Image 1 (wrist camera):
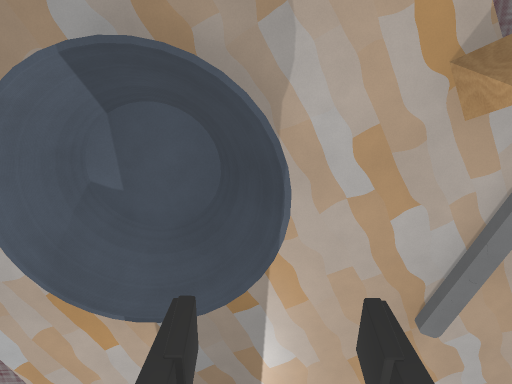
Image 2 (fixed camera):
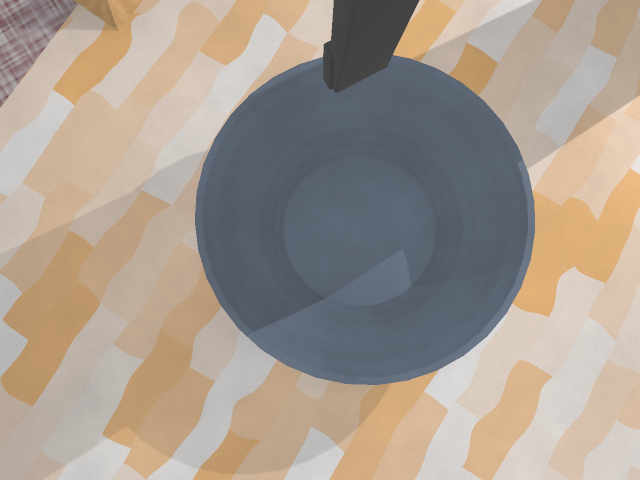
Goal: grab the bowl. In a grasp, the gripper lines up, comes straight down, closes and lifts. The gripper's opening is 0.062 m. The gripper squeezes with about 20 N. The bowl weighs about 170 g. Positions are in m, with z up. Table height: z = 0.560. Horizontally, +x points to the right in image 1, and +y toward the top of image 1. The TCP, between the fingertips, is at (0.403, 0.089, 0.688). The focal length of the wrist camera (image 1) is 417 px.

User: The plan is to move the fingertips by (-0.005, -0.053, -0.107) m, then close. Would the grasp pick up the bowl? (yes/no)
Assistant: no

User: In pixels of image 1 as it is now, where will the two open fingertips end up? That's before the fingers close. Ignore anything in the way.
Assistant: (215, 268) and (308, 269)

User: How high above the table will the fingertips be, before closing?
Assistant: 0.021 m
